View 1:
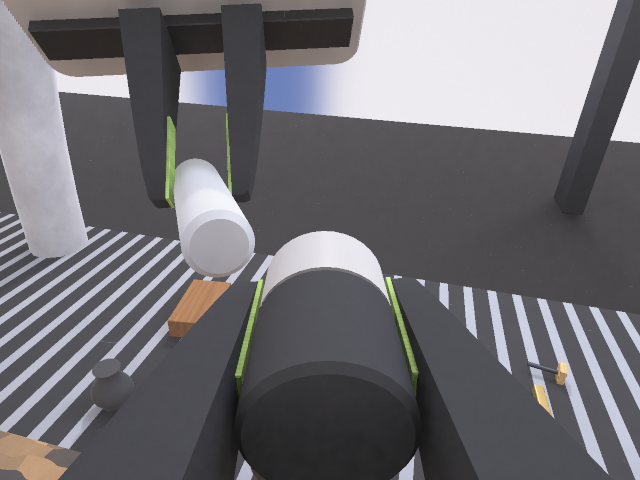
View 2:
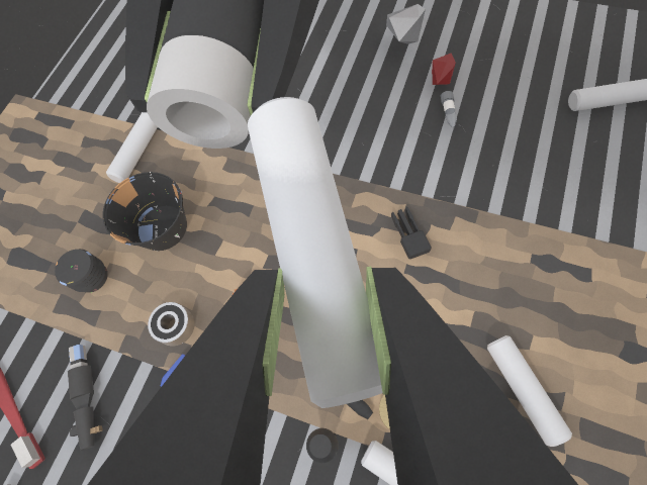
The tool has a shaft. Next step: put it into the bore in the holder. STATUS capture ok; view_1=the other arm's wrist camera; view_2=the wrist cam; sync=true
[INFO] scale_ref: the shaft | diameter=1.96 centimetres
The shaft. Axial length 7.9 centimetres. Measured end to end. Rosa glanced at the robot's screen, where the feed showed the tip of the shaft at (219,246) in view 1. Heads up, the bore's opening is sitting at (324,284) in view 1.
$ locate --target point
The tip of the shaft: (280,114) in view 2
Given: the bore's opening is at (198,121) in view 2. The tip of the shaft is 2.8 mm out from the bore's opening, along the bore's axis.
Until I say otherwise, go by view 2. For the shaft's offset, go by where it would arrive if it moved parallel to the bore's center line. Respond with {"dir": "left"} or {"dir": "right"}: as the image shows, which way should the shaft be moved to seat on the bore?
{"dir": "left"}
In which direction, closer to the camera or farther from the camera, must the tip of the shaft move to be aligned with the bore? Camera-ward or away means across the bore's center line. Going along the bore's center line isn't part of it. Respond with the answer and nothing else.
Farther
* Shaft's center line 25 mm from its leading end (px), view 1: (209,218)
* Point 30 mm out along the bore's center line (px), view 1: (323,237)
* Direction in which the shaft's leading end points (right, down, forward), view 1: [0.32, 0.35, -0.88]
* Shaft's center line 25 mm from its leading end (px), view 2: (300,193)
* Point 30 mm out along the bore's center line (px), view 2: (180,209)
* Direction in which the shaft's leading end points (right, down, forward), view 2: [-0.24, -0.93, 0.27]
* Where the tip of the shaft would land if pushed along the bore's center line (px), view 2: (281,106)
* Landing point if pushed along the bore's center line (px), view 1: (217,251)
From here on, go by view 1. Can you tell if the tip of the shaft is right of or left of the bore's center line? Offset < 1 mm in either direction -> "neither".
Left
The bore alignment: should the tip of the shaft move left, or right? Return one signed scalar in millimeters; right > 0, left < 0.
29
